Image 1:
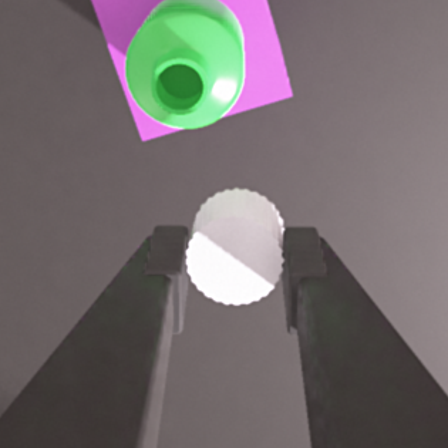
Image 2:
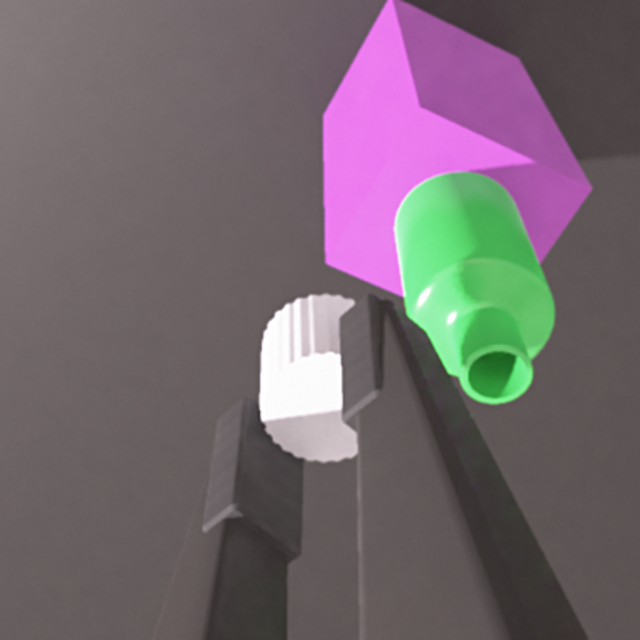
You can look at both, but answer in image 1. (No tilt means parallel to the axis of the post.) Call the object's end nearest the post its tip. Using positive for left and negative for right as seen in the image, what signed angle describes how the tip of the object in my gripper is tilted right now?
-2.9°
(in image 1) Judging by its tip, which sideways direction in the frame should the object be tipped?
Left
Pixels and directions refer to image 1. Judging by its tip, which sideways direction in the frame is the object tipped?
Right
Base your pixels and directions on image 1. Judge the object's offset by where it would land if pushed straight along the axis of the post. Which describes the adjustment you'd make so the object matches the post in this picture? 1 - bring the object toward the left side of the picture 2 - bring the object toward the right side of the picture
1
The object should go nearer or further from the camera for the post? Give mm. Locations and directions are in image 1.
Nearer, 26.4 mm.
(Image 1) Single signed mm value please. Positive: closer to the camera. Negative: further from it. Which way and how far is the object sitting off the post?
-26.4
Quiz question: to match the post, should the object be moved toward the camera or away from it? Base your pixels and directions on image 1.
Toward it
